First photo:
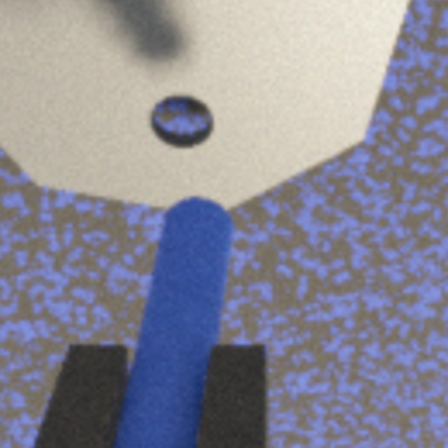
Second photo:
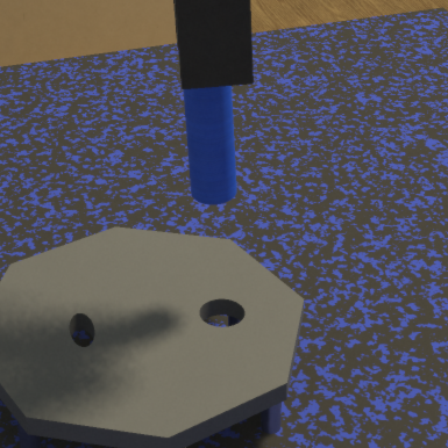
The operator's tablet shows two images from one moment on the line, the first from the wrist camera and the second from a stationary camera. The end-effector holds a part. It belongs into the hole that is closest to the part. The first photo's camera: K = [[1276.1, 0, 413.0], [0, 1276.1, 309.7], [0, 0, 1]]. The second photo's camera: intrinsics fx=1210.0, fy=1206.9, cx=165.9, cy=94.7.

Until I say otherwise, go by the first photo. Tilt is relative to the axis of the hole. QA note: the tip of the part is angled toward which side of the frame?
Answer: Right
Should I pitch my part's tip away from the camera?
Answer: No.
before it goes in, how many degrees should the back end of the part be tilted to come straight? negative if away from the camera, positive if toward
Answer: -3°
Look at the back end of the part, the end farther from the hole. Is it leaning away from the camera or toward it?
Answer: Toward it
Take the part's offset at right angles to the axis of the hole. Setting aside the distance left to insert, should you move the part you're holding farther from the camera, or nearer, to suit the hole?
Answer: Farther
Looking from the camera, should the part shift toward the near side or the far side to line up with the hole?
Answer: Far side
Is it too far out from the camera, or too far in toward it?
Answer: Too far in toward the camera, 2 mm.
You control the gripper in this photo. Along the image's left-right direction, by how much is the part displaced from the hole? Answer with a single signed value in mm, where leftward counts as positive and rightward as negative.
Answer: -4 mm
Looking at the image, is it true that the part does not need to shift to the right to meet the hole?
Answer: Yes
